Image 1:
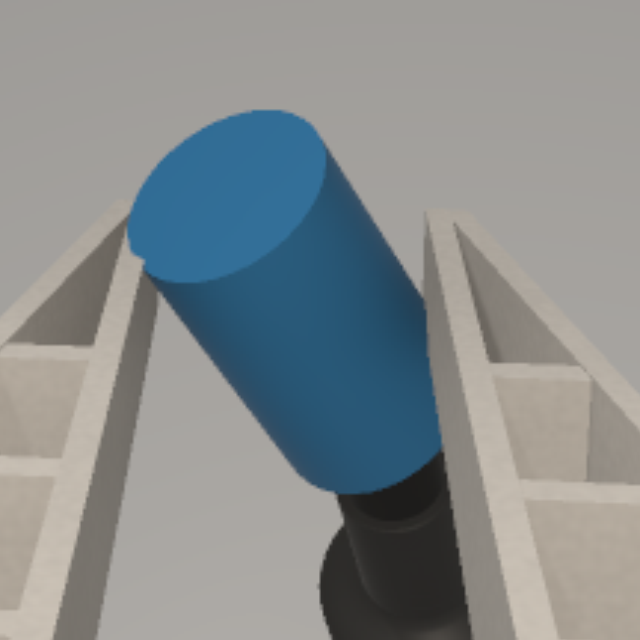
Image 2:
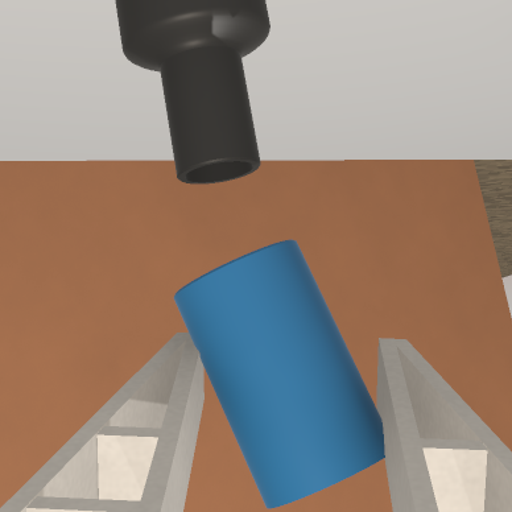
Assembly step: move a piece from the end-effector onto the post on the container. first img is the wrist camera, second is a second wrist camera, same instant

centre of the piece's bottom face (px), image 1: [372, 405]
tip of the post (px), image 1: [393, 475]
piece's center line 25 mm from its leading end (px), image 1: [239, 213]
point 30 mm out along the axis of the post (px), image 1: [337, 263]
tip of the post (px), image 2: [219, 172]
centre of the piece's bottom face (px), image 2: [234, 268]
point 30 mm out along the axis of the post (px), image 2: [258, 406]
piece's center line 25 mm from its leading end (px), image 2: [321, 458]
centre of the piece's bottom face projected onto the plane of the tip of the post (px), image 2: [217, 169]
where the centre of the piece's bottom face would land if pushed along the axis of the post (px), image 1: [395, 490]
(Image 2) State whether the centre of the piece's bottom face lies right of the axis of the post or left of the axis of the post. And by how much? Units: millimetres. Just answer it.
0 mm
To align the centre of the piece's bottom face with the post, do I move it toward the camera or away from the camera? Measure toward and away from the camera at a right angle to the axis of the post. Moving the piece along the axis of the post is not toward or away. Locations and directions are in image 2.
away
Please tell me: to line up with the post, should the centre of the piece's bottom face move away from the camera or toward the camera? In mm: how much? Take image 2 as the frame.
away, 2 mm
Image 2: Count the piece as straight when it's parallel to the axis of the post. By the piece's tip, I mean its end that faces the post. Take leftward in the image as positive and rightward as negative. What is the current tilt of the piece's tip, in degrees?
15°
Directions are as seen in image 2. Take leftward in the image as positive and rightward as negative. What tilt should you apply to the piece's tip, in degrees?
-15°
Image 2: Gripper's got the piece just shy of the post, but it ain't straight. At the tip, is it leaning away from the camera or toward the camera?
Toward
